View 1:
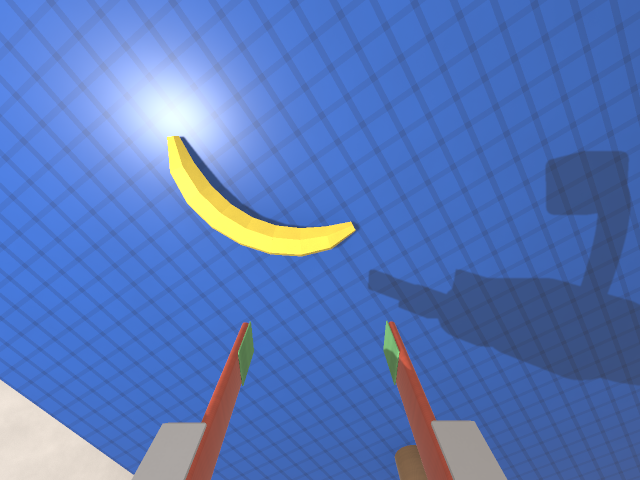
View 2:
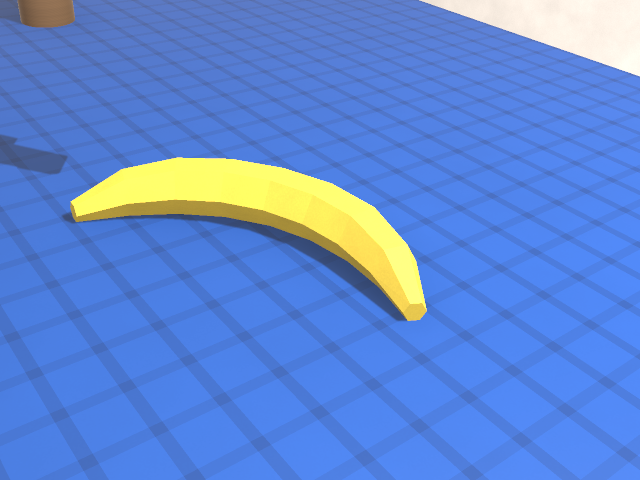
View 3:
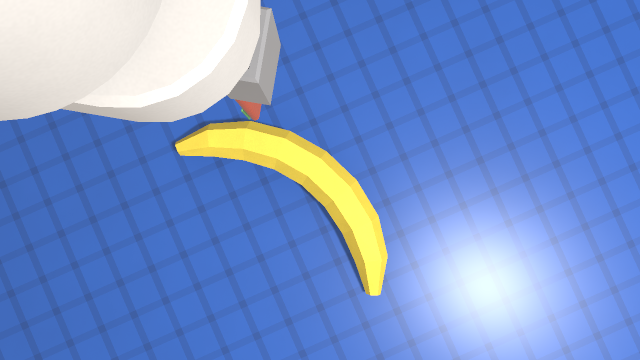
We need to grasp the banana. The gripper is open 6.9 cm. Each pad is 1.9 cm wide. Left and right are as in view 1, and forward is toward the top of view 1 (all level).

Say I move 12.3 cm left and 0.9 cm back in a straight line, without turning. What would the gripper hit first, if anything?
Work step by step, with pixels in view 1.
Path of the gripper's tip: (318, 336) to (87, 350)
Height above the table: 13.0 cm to 13.0 cm
Nothing is in the way.
Answer: Nothing
